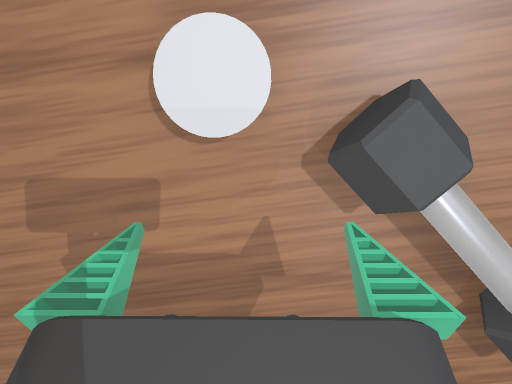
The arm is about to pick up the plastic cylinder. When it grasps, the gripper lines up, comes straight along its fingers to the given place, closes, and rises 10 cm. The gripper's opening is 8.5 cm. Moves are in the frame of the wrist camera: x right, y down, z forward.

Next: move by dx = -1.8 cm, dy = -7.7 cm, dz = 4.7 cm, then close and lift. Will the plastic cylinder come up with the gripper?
Yes.

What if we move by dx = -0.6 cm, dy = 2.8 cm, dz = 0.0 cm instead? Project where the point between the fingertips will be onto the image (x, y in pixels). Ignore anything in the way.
(229, 293)

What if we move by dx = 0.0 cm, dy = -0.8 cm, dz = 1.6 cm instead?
(244, 206)

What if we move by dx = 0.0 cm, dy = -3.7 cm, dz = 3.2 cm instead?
(245, 148)

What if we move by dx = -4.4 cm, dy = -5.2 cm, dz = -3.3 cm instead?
(102, 74)

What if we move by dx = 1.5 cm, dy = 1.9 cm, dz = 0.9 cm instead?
(277, 267)

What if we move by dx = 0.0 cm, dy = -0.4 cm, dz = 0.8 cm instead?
(243, 215)

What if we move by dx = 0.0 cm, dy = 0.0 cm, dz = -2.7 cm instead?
(239, 234)

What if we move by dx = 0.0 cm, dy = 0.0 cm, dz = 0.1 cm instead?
(243, 226)
